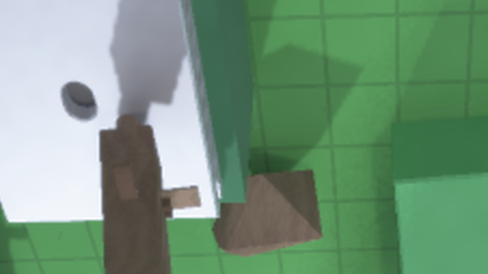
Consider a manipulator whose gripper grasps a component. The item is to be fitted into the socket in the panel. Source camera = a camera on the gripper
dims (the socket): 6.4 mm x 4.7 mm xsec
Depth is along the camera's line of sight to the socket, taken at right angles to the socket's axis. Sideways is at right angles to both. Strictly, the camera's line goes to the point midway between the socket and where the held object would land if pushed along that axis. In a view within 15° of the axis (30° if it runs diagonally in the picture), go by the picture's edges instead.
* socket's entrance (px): (79,101)
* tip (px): (129,129)
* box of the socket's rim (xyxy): [62, 83, 95, 119]
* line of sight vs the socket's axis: 36°
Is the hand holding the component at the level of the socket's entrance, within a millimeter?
yes
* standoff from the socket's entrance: 0.4 mm
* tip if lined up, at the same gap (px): (78,103)
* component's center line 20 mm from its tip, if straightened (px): (114,210)
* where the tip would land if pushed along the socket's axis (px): (129,127)
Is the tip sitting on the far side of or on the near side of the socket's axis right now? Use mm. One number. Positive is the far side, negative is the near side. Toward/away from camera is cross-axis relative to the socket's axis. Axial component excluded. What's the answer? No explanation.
1.6
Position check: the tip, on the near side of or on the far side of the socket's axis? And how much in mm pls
1.6 mm to the far side
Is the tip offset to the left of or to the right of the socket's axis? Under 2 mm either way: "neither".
right
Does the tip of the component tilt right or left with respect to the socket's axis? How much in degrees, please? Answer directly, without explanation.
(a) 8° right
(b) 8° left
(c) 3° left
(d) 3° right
b
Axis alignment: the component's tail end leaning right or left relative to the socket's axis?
right
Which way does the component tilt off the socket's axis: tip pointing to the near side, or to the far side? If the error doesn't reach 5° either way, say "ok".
ok
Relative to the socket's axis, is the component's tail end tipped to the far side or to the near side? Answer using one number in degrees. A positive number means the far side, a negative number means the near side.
-4
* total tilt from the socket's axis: 9°
